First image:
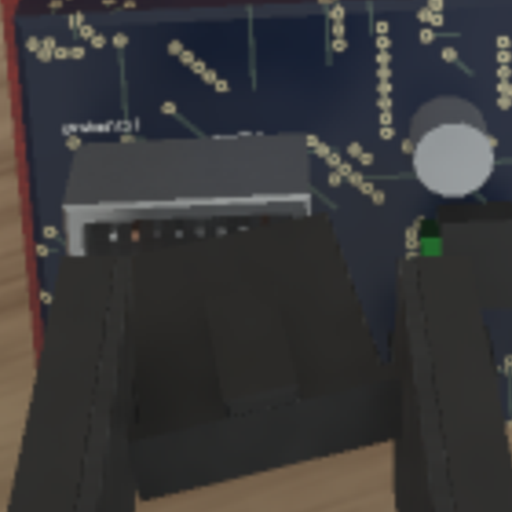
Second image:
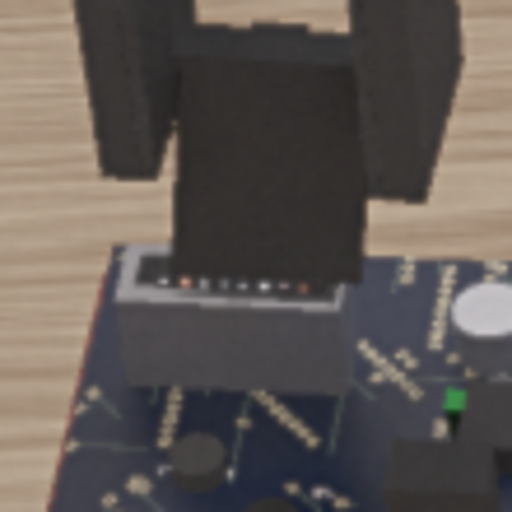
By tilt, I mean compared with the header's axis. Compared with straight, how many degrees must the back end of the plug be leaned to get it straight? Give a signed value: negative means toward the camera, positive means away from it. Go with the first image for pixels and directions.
+3.5°
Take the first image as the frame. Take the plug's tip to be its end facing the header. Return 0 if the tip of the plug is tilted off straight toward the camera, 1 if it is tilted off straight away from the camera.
1
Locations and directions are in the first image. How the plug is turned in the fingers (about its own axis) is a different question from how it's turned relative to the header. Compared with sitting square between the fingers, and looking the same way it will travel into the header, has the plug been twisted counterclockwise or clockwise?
counterclockwise
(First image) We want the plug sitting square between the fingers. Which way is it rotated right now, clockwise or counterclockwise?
Right now it's rotated counterclockwise, by 10.2°.
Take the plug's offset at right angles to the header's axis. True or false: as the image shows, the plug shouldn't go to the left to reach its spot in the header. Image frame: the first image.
False
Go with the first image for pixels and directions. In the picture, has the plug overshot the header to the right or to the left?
It has overshot to the right.
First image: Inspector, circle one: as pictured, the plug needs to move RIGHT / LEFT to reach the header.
Left
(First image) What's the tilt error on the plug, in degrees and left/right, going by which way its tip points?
7.3° left
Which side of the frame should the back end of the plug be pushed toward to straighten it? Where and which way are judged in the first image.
Left
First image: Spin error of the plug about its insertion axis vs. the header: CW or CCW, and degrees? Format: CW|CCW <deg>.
CCW 7.0
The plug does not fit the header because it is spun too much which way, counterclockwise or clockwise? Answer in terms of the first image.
counterclockwise
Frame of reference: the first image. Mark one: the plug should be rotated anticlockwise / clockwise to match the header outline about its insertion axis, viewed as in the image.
clockwise
